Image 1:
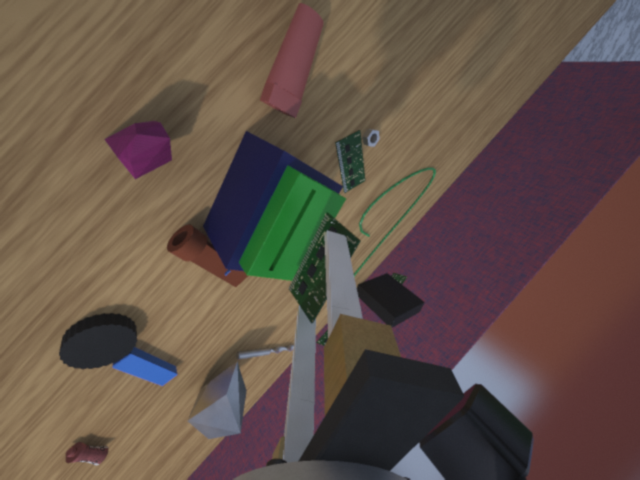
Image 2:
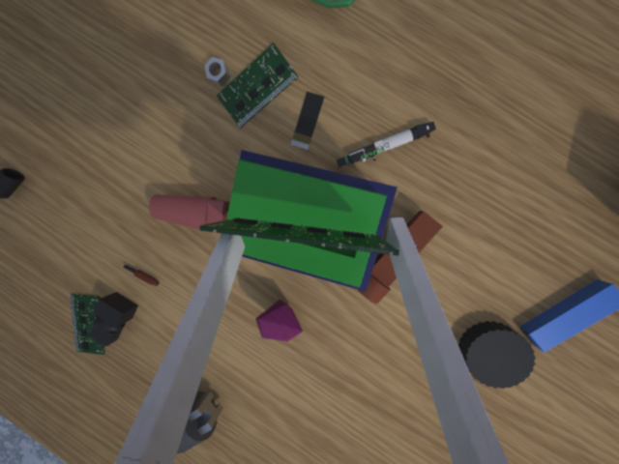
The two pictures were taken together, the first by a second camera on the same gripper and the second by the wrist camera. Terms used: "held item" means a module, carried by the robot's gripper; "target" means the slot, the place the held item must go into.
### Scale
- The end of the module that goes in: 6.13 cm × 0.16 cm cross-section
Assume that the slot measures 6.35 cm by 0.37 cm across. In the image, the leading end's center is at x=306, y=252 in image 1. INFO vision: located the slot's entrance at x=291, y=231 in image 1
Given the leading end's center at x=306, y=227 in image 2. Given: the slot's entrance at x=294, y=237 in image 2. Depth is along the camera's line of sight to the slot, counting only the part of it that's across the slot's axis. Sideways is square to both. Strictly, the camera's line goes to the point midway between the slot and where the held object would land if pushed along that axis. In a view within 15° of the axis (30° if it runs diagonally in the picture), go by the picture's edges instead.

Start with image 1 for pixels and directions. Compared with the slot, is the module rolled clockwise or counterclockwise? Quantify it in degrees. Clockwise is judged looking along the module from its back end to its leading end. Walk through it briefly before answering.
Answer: Across its leading end, its midline runs from x=289, y=287 to x=326, y=213
Matched to the slot, that would run from x=285, y=286 to x=330, y=215
So it's rolled about 7° counterclockwise
Final answer: Counterclockwise, 7 deg

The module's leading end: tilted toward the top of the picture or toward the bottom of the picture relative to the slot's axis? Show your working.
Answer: Leading end at x=306, y=252
20 mm back along its center line: x=322, y=271
If it were straight, that would be at x=324, y=269
The difference has a component of 2.0 px toward the bottom of the picture
At about 1.64 px/mm, that's 2.0 / 1.64 = 1.2 mm
Its back end leans asin(1.2 / 20) = 3° that way, so its leading end points toward the top of the picture
Final answer: Up

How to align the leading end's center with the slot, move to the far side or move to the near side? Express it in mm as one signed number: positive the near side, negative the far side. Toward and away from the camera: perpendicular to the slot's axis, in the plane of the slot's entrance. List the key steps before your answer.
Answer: Image 1: leading end at x=306, y=252, slot at x=291, y=231
Image 2: leading end at x=306, y=227, slot at x=294, y=237
Let g be the gap along the axis, d the offset away from image 1's camera, and s the offset downward in image 1
s ≈ 2.7 mm
In image 1 it looks 16.7 mm out along the axis: 0.66 g + 0.75 d - 0.01 s = 16.7
In image 2 it looks -6.9 mm out along the axis: 0.24 g - 0.92 d - 0.3 s = -6.9
Solving: g = 13.7 mm, d = 10.2 mm
Final answer: +10.2

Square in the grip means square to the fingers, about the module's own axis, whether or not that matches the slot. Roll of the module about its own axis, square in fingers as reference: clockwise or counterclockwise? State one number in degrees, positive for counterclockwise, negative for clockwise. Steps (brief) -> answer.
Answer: Across its leading end, its midline runs from x=289, y=287 to x=326, y=213
Square in the fingers, that would run from x=295, y=286 to x=320, y=212
So it's rolled about 9° clockwise
Final answer: -9

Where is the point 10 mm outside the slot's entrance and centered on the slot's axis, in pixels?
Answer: x=299, y=239

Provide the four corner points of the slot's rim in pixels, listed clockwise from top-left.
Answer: x=312, y=188, x=316, y=190, x=272, y=271, x=268, y=270

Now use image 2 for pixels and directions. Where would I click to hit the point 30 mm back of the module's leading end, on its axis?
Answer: x=298, y=239

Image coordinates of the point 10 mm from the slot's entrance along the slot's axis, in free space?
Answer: x=289, y=241

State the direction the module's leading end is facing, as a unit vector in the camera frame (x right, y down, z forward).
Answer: [0.07, -0.14, 0.99]

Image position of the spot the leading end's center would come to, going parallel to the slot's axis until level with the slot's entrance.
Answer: x=310, y=224

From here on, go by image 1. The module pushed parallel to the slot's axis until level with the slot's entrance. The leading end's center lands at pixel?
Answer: x=296, y=242
